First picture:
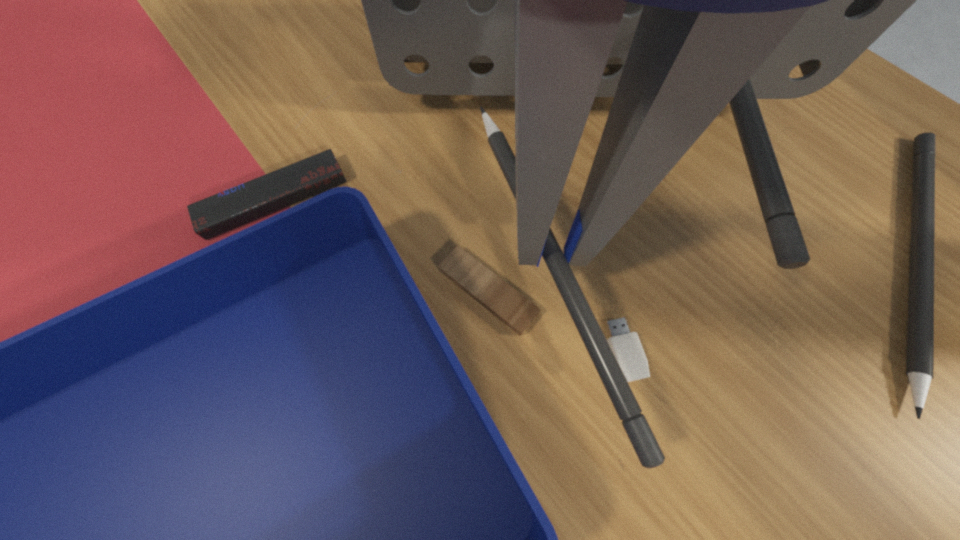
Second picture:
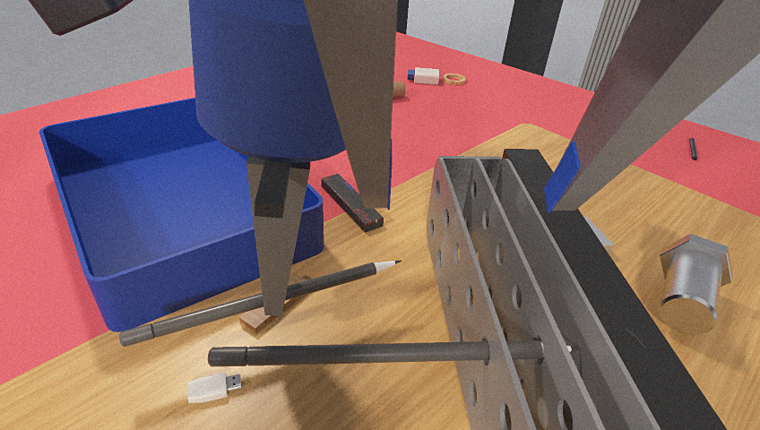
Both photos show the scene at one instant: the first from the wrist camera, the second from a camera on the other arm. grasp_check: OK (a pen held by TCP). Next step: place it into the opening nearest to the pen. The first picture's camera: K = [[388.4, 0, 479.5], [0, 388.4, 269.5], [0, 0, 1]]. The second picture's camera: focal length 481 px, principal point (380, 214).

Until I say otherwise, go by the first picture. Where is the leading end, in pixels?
(480, 107)
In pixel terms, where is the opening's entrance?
(481, 66)
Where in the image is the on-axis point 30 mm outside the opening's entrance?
(480, 119)
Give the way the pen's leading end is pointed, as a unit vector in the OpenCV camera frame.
[-0.35, -0.87, 0.35]
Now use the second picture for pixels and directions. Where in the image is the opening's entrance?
(439, 258)
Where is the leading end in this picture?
(401, 260)
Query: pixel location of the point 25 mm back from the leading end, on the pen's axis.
(361, 271)
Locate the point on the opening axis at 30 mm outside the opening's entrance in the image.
(388, 259)
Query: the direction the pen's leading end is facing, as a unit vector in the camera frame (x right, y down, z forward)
[0.90, -0.22, 0.37]
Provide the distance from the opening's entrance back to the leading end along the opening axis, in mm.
22.3
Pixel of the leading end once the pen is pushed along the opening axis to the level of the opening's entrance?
(439, 260)
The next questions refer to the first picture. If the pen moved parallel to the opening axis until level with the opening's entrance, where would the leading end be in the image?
(481, 69)
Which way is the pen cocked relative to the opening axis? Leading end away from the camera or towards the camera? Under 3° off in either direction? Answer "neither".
neither
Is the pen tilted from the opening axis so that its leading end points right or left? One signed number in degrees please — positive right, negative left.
-21
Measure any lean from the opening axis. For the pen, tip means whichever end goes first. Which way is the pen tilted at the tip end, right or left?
Left
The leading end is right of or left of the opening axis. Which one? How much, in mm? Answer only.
0.1 mm right
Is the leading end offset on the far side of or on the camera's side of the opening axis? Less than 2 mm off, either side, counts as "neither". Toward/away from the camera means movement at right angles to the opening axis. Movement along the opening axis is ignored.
neither
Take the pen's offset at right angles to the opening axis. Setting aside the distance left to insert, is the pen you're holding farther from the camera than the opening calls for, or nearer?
Farther
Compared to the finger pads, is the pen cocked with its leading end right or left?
Left
